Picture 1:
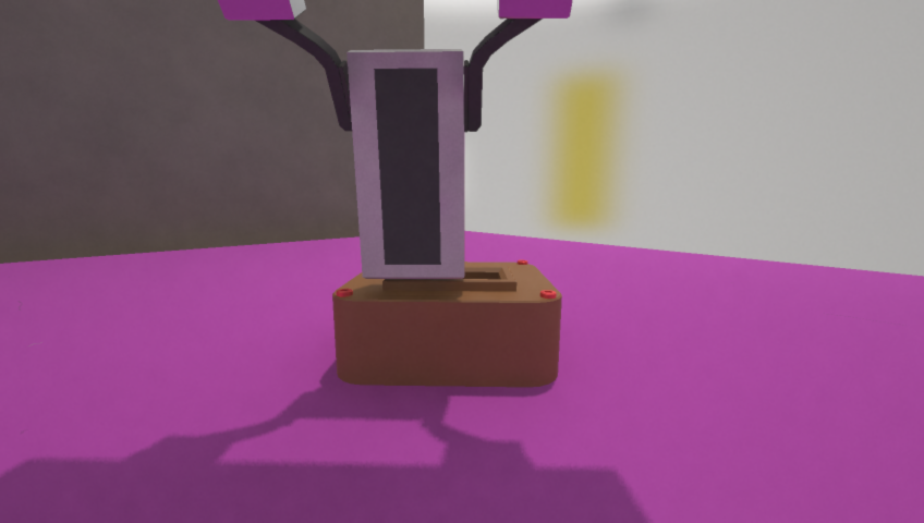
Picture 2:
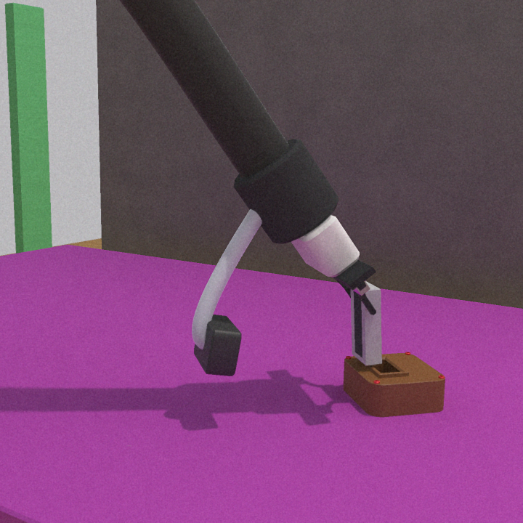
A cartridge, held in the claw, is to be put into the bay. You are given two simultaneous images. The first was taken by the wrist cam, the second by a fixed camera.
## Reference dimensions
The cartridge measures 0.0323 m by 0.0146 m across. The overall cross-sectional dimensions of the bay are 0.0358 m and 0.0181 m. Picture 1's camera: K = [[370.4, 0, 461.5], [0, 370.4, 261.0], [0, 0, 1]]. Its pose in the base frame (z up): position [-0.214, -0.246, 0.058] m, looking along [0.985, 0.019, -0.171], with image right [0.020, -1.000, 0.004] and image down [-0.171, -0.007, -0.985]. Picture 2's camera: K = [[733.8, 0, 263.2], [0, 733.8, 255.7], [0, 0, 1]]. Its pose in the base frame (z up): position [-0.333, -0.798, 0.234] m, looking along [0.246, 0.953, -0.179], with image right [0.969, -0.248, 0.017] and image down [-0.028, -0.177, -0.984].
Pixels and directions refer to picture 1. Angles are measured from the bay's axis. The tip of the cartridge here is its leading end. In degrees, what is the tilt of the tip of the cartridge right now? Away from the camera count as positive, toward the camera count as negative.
+4°
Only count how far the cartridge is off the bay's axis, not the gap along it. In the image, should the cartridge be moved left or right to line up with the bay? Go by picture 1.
Right
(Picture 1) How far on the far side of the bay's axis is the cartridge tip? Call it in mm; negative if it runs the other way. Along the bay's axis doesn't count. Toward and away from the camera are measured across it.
-10
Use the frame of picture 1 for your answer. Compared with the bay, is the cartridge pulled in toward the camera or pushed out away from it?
Pulled in
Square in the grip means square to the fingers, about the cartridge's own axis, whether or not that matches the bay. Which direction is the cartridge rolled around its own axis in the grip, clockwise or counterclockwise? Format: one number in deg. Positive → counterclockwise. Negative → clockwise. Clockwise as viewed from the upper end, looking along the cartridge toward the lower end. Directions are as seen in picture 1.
0
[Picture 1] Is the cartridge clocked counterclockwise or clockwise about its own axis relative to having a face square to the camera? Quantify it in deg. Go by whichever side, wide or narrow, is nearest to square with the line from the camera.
Clockwise, 8 deg
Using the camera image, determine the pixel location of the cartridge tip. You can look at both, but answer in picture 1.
(416,273)
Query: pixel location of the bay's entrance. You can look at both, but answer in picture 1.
(451,272)
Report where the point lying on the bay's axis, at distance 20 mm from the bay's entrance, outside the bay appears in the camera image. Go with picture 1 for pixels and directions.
(451,217)
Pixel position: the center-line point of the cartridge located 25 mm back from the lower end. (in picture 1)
(414,198)
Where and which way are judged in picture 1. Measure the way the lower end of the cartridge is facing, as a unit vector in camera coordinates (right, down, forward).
[0.00, 0.97, 0.23]
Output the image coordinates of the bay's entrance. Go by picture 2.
(383,364)
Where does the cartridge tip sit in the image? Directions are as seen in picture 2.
(366,359)
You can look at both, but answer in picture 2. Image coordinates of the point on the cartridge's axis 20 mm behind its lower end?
(366,337)
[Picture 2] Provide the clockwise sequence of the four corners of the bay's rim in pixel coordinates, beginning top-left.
(365,359), (384,357), (402,370), (382,372)
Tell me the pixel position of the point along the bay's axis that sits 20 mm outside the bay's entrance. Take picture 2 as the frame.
(384,342)
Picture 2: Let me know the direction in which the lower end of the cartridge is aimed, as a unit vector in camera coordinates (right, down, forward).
[0.05, 0.98, 0.19]
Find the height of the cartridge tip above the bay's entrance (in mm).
2 mm
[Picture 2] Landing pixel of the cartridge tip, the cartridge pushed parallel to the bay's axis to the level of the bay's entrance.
(366,361)
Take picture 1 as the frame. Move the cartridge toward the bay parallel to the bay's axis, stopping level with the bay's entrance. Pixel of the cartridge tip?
(416,278)
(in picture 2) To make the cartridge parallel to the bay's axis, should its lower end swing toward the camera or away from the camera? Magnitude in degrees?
Toward, 1 deg
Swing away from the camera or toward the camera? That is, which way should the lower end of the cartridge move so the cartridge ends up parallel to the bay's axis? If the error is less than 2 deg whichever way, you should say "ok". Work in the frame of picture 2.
ok
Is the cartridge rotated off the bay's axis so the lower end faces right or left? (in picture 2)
Right
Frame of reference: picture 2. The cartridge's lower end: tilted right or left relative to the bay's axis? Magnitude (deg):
Right, 3 deg
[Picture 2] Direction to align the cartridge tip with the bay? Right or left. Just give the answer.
Right
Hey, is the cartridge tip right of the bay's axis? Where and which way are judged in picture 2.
No
